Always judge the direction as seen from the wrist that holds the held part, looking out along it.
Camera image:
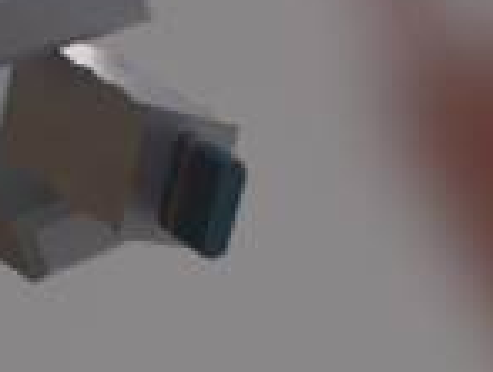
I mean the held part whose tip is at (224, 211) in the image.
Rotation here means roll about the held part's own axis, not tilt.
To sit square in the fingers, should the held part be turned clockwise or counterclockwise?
clockwise
